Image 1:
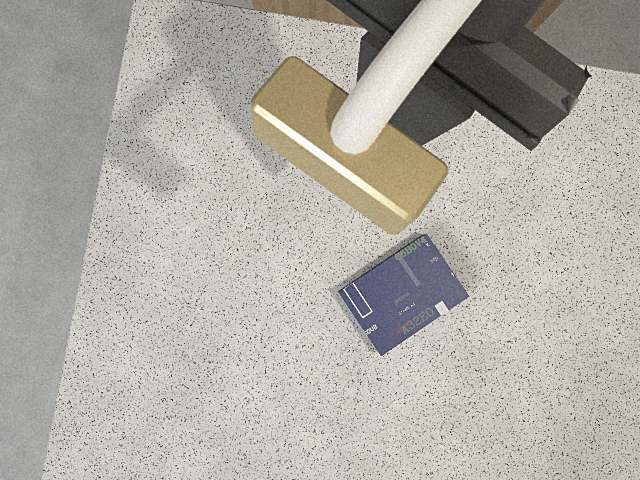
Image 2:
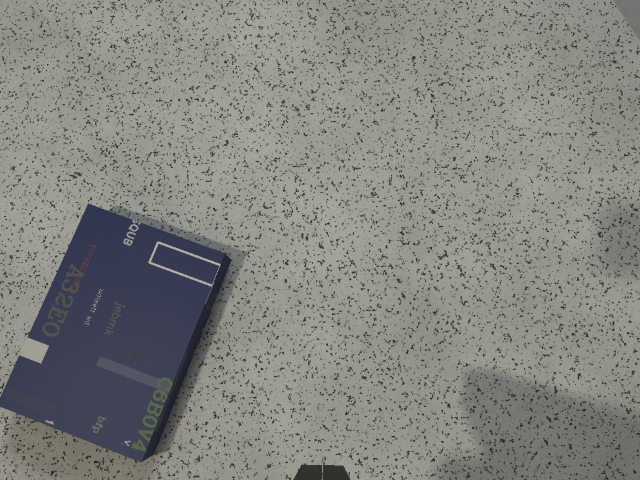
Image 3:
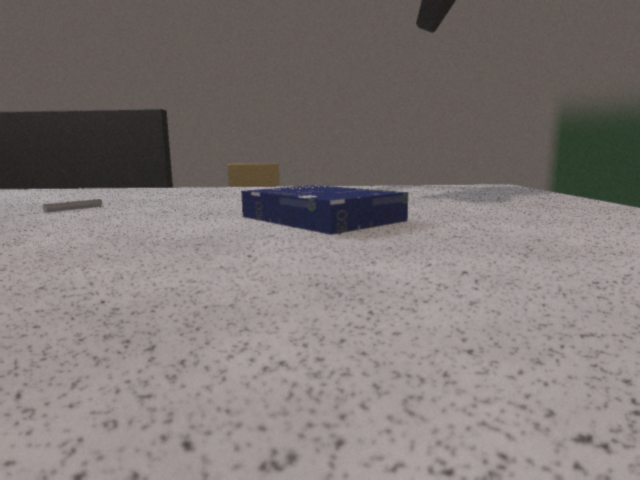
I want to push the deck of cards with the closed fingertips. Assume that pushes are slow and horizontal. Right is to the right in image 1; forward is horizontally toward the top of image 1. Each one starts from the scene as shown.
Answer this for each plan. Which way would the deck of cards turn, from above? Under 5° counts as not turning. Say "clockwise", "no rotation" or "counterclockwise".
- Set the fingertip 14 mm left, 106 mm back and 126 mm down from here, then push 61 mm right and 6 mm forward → counterclockwise
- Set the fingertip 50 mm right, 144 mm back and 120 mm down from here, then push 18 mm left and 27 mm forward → clockwise
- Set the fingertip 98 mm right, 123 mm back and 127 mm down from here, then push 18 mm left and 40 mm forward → counterclockwise
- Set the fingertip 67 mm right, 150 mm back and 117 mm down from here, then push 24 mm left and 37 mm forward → clockwise
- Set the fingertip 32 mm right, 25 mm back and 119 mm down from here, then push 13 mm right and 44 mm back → no rotation
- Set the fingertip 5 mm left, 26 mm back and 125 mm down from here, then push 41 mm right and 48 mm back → no rotation
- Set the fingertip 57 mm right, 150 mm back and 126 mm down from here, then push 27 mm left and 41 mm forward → clockwise
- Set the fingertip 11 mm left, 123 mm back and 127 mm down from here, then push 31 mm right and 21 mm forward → no rotation
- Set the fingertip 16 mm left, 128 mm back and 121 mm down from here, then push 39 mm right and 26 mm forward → no rotation
